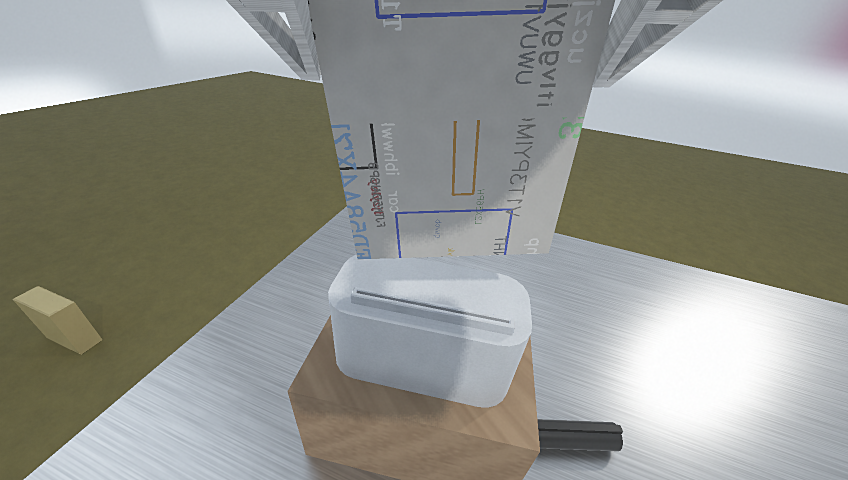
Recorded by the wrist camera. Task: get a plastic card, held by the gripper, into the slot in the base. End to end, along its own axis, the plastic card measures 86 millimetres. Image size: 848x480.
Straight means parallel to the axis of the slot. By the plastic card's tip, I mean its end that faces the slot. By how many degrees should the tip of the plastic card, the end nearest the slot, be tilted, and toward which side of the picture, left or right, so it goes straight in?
5.6° to the left

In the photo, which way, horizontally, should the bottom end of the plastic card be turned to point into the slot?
Left

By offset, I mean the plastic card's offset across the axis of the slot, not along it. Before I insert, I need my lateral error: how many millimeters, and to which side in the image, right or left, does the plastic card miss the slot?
4 mm, right

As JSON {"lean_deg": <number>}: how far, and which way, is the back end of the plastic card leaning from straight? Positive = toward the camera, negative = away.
{"lean_deg": 3.2}

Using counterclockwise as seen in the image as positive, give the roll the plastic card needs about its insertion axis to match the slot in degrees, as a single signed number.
-12.1

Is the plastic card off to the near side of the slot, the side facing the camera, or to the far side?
near
